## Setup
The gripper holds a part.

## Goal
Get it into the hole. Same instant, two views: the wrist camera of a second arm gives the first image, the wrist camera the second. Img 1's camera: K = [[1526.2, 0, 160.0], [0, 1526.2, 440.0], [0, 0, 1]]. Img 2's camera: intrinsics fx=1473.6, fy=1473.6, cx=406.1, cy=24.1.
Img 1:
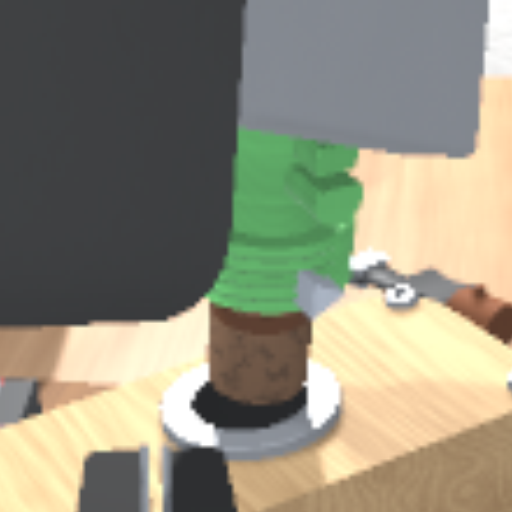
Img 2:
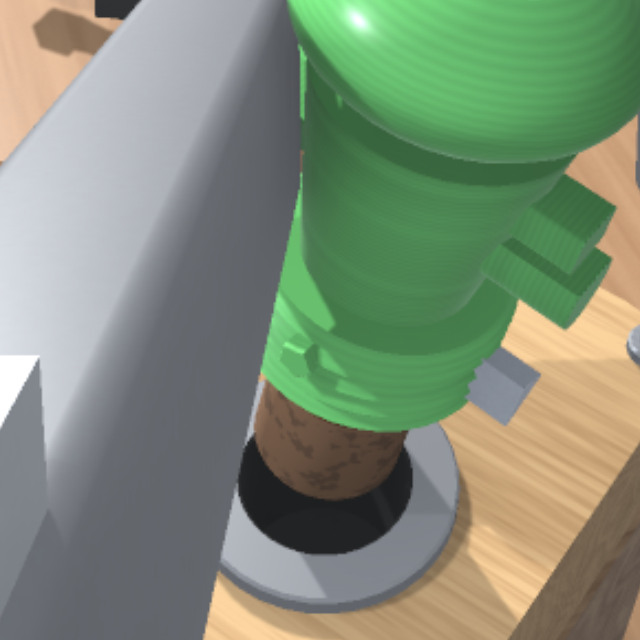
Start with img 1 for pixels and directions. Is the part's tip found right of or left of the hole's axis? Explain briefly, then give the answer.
Tip at (257, 375), hole at (249, 398)
Gap along the axis ≈ 2.5 mm
Pushed straight in, it lands at (258, 388)
Its miss has a component of 9.9 px right
Scale that way ≈ 5.71 px/mm
Offset = 9.9 / 5.71 = 1.7 mm
Answer: Right
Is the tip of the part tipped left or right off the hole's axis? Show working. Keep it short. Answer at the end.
Tip at (257, 375)
30 mm back along its center line: (267, 226)
If it were straight, that would be at (239, 219)
The difference has a component of 26.8 px right
At about 6.11 px/mm, that's 26.8 / 6.11 = 4.4 mm
Its tail end leans asin(4.4 / 30) = 8° that way, so its tip points left
Answer: Left
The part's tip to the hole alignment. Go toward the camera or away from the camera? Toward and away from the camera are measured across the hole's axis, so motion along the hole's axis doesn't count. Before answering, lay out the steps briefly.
Img 1: tip at (257, 375), hole at (249, 398)
Img 2: tip at (326, 436), hole at (325, 475)
Let g be the gap along the axis, d the offset away from img 1's camera, and s the offset to the right in img 1
s ≈ 1.7 mm
In img 1 it looks 3.8 mm out along the axis: 0.86 g + 0.52 d = 3.8
In img 2 it looks -0.1 mm across the axis (right is positive): -0.51 d + 0.86 s = -0.1
Solving: g = 2.6 mm, d = 3.1 mm
Answer: Toward
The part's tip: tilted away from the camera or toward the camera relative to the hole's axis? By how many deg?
Away, 6°
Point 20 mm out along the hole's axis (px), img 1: (237, 297)
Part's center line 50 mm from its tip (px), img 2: (428, 142)
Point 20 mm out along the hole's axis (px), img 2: (330, 369)
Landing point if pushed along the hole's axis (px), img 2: (325, 449)
